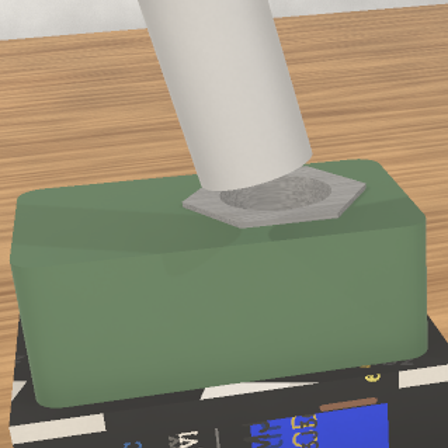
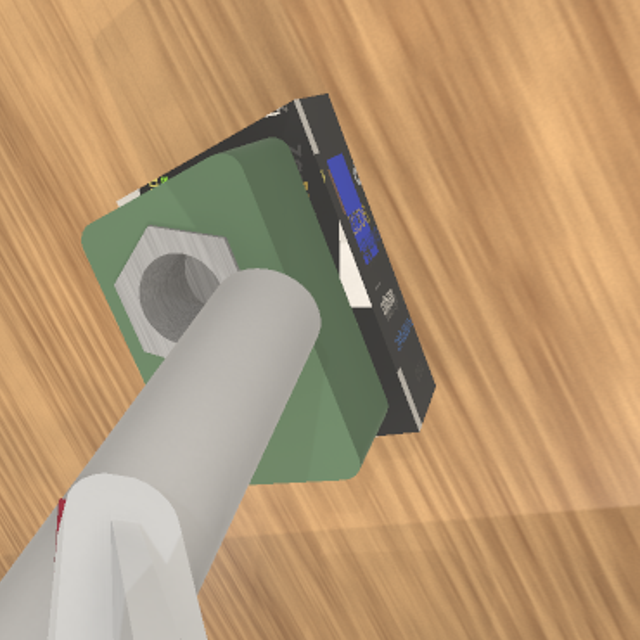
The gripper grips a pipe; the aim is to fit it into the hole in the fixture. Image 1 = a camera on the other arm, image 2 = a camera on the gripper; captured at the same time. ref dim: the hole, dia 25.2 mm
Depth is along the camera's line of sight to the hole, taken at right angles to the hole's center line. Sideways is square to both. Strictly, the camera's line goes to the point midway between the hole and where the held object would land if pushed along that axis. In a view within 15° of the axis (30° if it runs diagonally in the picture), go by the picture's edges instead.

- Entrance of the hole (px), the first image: (275, 192)
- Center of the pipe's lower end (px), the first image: (256, 168)
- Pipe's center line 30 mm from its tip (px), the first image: (208, 16)
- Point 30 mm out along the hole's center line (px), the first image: (265, 57)
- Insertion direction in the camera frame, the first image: [0.02, 0.89, 0.45]
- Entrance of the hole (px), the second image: (180, 300)
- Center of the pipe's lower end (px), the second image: (263, 316)
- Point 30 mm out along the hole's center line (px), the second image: (115, 343)
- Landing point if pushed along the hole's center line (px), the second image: (286, 295)
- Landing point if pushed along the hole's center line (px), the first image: (262, 235)
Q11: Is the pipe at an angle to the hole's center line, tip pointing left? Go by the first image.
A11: No
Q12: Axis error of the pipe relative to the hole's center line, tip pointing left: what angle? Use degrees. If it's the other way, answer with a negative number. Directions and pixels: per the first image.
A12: -13
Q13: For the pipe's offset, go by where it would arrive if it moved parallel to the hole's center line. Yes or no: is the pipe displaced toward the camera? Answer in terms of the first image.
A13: Yes
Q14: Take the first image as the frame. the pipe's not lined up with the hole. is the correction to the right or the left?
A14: to the right
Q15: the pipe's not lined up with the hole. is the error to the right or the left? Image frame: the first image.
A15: to the left
